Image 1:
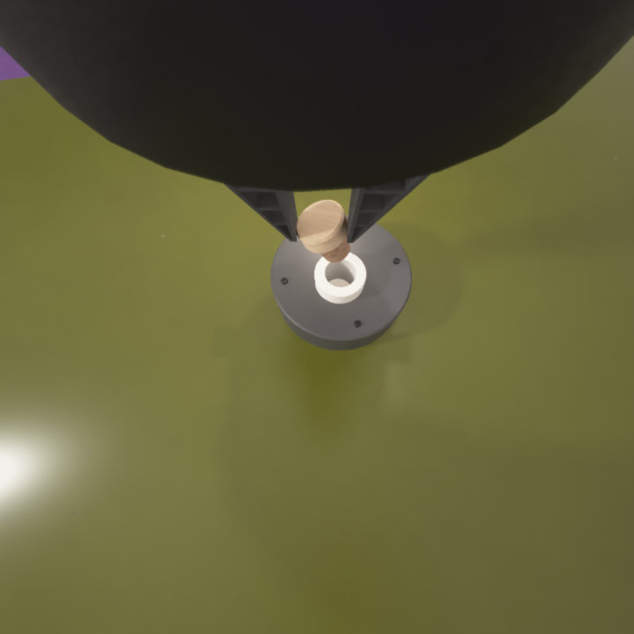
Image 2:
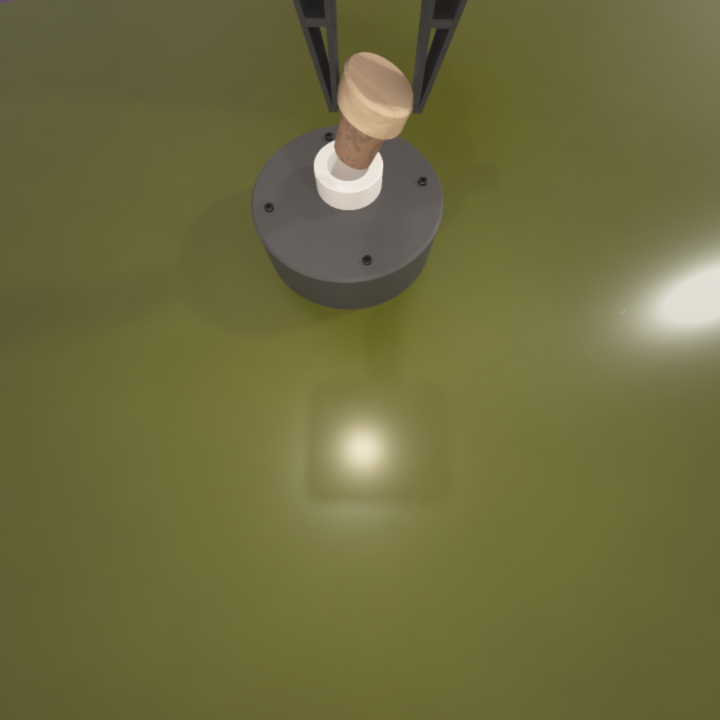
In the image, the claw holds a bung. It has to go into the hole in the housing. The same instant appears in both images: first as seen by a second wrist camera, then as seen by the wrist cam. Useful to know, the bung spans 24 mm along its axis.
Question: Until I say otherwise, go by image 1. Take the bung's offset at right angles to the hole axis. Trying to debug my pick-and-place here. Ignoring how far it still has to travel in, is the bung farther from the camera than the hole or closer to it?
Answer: Farther

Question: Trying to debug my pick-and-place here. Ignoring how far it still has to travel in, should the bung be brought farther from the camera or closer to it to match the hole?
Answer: Closer

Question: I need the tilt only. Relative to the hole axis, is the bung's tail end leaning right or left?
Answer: Left

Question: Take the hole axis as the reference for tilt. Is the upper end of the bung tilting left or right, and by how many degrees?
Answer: Left, 22 degrees
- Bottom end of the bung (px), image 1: (336, 250)
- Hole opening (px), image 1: (340, 272)
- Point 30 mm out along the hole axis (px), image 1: (344, 238)
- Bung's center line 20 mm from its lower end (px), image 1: (321, 225)
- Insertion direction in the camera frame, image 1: [0.02, 0.33, 0.94]
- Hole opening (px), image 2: (348, 163)
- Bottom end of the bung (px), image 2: (353, 152)
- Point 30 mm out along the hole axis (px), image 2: (343, 76)
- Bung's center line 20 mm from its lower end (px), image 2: (376, 95)
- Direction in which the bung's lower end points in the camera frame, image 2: [-0.36, 0.25, 0.90]
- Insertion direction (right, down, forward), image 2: [0.01, 0.28, 0.96]
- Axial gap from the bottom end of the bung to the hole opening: 11 mm
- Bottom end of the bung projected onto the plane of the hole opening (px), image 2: (354, 178)
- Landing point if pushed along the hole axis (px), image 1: (335, 261)
